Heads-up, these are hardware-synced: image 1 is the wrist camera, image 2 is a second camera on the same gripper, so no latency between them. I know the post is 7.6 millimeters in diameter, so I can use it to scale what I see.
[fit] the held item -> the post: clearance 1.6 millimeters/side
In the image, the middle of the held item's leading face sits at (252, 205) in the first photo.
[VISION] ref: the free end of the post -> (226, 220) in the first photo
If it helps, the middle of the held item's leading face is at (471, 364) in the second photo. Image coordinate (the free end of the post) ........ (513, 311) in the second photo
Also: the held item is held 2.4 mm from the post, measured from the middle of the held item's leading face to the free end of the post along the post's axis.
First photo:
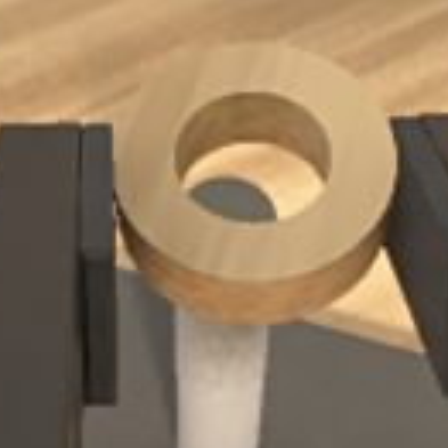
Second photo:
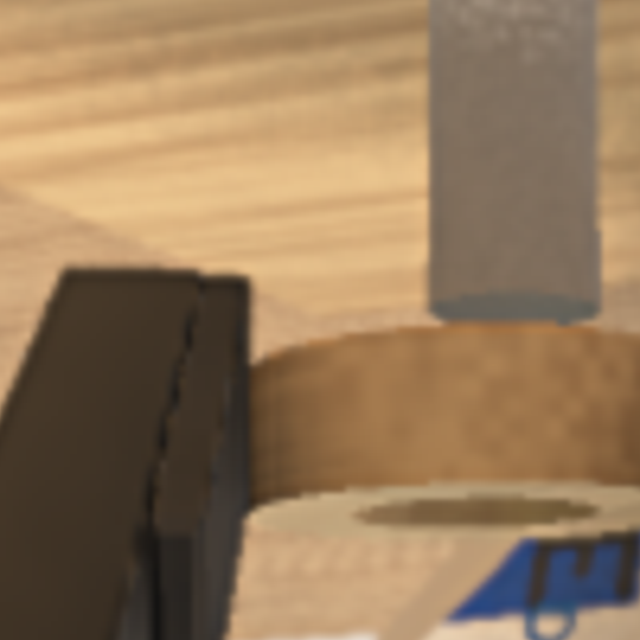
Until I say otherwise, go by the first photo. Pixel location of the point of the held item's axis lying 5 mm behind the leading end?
(252, 167)
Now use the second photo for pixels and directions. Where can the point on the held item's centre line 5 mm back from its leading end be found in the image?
(474, 478)
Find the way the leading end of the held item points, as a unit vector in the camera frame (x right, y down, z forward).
[-0.02, -0.99, 0.17]
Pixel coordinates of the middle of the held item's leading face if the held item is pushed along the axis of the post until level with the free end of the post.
(472, 310)
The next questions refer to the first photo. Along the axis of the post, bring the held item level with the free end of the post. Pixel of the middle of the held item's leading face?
(251, 221)
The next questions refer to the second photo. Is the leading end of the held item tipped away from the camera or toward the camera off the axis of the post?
toward
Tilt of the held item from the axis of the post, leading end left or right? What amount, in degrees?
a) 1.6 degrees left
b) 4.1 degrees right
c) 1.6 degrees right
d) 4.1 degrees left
a
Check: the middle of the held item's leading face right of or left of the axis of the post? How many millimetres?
left, 1.8 mm
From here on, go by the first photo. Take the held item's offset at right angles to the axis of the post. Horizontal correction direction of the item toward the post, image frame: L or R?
L
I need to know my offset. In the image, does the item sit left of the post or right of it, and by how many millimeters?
Right of it, 1.8 mm
